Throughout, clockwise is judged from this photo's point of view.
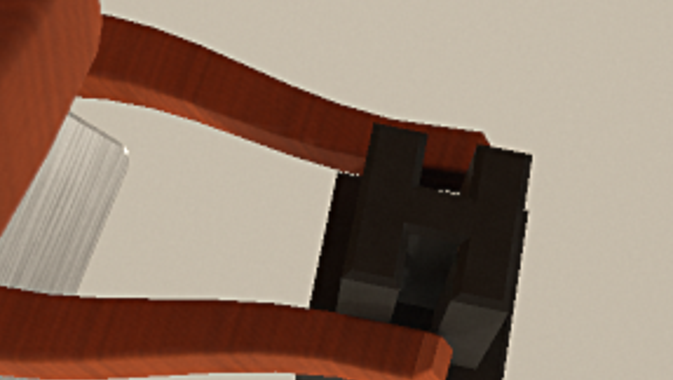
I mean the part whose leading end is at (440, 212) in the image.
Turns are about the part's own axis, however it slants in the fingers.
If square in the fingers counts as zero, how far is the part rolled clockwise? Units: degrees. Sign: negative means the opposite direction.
-6

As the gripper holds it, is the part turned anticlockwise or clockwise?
anticlockwise
